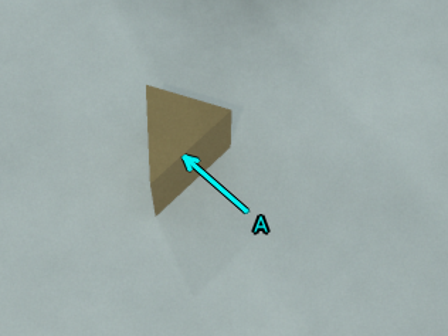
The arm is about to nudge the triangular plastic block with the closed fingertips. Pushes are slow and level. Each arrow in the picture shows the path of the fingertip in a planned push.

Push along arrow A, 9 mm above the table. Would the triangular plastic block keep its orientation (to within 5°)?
Yes.
